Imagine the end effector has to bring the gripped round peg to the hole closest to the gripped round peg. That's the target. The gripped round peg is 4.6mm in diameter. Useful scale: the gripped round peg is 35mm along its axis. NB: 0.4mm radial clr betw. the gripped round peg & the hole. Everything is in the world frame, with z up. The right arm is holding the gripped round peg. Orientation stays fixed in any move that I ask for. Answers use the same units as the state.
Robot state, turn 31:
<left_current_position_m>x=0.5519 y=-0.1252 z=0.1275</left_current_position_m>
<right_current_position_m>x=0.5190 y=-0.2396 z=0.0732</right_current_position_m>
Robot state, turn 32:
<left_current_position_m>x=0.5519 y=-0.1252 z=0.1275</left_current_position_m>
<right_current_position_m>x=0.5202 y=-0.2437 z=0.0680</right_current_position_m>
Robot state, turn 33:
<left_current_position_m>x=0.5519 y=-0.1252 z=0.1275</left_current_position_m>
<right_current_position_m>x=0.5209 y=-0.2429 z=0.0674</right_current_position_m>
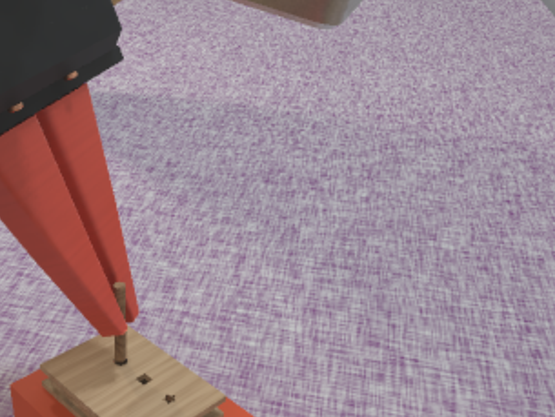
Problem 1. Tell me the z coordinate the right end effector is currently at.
0.0674 m

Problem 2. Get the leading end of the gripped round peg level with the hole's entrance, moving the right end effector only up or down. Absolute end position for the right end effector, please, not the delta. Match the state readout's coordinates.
x=0.5209 y=-0.2429 z=0.0658

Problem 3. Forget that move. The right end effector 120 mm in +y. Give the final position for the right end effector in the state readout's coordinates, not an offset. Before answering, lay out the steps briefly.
Now at x=0.5209 y=-0.2429 z=0.0674
Move by x=0.0000 y=0.1200 z=0.0000
x: 0.5209 + 0.0000 = 0.5209
y: -0.2429 + 0.1200 = -0.1229
z: 0.0674 + 0.0000 = 0.0674
=> x=0.5209 y=-0.1229 z=0.0674
